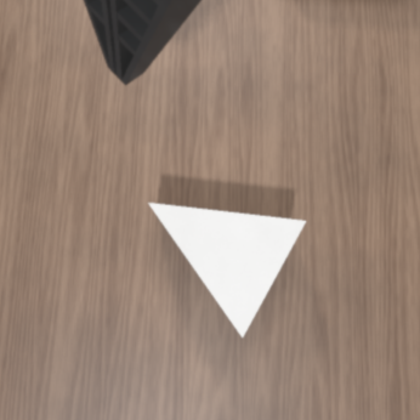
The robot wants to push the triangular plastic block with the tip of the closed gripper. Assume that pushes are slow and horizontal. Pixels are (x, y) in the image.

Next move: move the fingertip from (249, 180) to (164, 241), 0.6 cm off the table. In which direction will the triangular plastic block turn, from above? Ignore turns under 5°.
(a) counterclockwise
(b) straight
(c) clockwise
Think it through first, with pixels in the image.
In the image, it goes mostly left.
The center of mass is at (229, 252).
The push's line passes above the center of mass.
Pushing left, above the center of mass, turns it counterclockwise.
Answer: a
